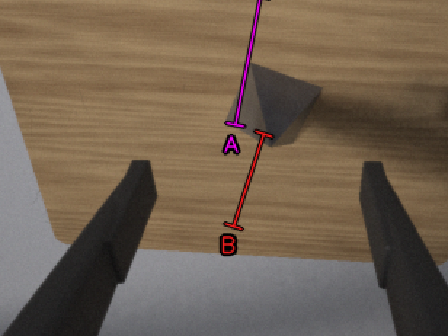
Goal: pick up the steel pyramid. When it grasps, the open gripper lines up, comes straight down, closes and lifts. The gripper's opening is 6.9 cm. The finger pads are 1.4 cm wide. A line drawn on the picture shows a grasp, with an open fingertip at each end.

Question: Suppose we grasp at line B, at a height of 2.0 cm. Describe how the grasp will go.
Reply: A finger hits the steel pyramid on the way in.
